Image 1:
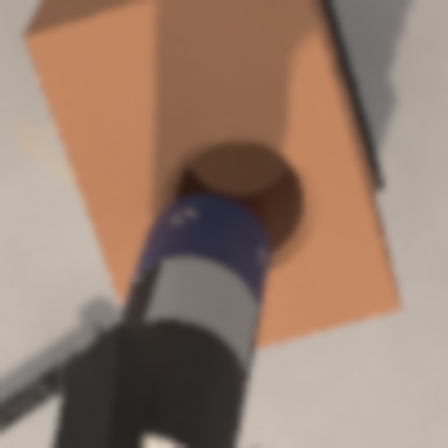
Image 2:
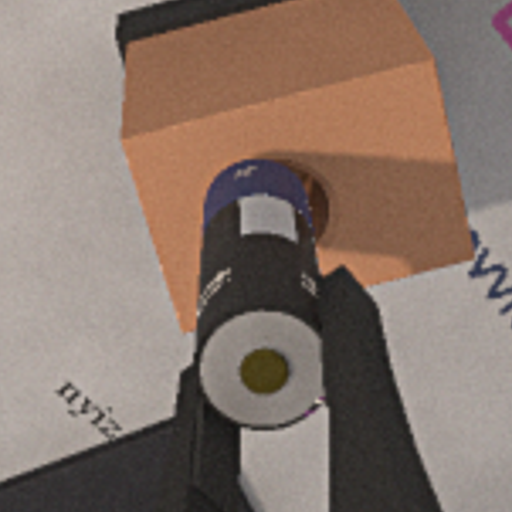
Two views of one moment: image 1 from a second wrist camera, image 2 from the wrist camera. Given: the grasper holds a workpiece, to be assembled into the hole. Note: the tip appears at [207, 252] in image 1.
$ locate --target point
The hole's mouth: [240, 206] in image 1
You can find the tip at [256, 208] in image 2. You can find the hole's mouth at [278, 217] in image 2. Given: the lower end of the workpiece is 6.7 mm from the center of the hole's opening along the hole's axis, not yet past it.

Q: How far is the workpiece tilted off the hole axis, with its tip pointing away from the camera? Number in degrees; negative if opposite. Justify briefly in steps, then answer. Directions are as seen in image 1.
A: If it were straight, the workpiece would be seen about 22° from end-on
It's seen about 26° from end-on
Its back end leans 26 - 22 = 4° further from the camera, so its tip points nearer to the camera
Final answer: -4
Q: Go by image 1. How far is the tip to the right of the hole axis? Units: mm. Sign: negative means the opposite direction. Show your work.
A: Tip at [207, 252], hole at [240, 206]
Gap along the axis ≈ 6.7 mm
Pushed straight in, it lands at [208, 235]
Its miss has a component of 31.2 px to the left
Scale that way ≈ 6.82 px/mm
Offset = 31.2 / 6.82 = 4.6 mm
Final answer: -4.6
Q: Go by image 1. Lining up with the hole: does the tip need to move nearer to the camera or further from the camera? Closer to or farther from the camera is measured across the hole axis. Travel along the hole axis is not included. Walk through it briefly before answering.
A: Image 1: tip at [207, 252], hole at [240, 206]
Image 2: tip at [256, 208], hole at [278, 217]
Let g be the gap along the axis, d the offset away from image 1's camera, and s the offset to the right in image 1
s ≈ -4.6 mm
In image 1 it looks 6.6 mm out along the axis: 0.35 g + 0.94 d + 0.03 s = 6.6
In image 2 it looks -2.3 mm out along the axis: 0.42 g - 0.23 d + 0.88 s = -2.3
Solving: g = 6.7 mm, d = 4.7 mm
Final answer: nearer
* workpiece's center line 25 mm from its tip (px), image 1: [186, 334]
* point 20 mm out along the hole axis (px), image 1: [240, 257]
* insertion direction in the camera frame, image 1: [0.06, -0.43, 0.90]
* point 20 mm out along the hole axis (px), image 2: [288, 266]
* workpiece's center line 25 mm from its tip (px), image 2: [258, 259]
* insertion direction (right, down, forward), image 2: [-0.06, -0.46, 0.89]
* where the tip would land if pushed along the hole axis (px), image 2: [253, 193]
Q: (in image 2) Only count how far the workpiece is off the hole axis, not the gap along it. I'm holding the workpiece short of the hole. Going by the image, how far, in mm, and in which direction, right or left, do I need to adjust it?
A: 3.5 mm, right
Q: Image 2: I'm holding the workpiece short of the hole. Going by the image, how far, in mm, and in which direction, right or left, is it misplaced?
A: 3.5 mm, left
